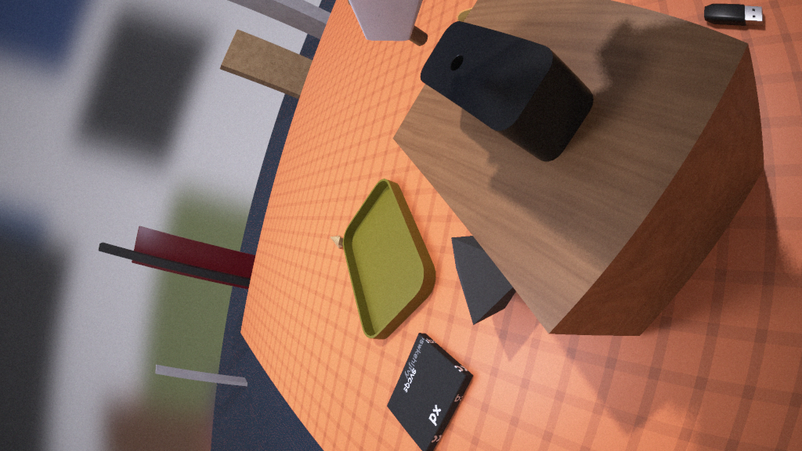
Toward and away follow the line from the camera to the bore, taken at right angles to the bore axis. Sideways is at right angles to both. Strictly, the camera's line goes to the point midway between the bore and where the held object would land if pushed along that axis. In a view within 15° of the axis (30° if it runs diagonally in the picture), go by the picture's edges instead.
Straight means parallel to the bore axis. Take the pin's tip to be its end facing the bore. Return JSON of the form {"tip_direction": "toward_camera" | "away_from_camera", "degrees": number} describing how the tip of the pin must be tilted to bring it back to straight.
{"tip_direction": "toward_camera", "degrees": 11}
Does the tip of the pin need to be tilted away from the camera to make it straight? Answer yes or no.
no
